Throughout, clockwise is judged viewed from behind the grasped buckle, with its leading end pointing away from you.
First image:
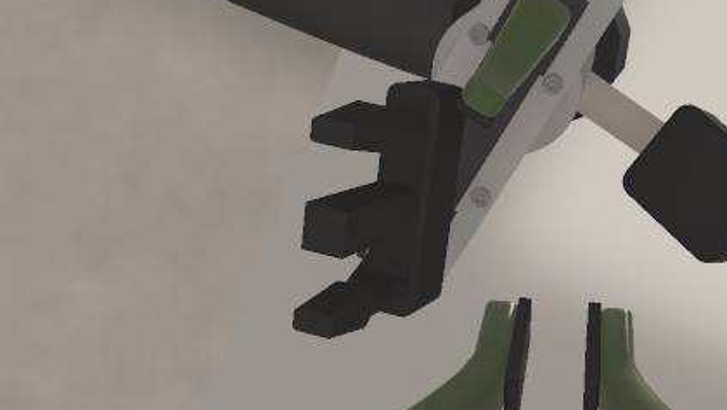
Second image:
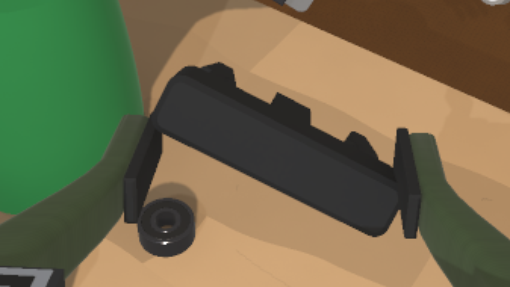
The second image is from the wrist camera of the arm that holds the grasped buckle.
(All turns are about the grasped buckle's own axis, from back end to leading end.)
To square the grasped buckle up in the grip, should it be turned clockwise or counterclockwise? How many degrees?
24 deg counterclockwise
